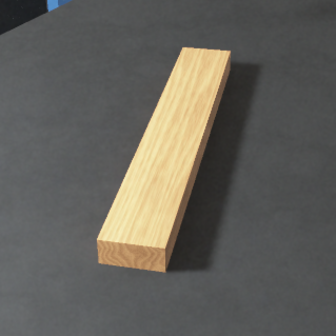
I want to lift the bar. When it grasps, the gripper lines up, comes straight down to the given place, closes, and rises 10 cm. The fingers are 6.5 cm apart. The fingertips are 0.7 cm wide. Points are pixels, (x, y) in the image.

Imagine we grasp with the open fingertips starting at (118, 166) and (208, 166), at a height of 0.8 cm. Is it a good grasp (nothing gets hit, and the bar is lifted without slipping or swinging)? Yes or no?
Yes
